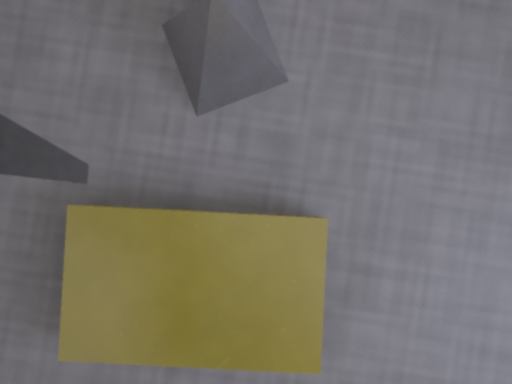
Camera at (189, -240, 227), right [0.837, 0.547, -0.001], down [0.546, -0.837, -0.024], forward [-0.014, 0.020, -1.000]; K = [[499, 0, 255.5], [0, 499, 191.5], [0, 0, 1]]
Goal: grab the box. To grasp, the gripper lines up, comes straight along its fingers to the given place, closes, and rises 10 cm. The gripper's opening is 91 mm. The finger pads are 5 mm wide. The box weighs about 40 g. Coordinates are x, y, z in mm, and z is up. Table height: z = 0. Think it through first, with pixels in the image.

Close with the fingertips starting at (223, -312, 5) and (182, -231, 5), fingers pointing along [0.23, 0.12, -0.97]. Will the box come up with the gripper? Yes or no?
Open fingertips: (232, 383) and (254, 178)
Their height above the table: 5 mm
Way in: clear.
The fingers overlap it by 20 mm from their tips.
Width at the pads: 63 mm
Once gripped, the pads press on it head-on.
Weight: about 40 g
Center of mass: (196, 284)
The pads can hold that.
Answer: Yes
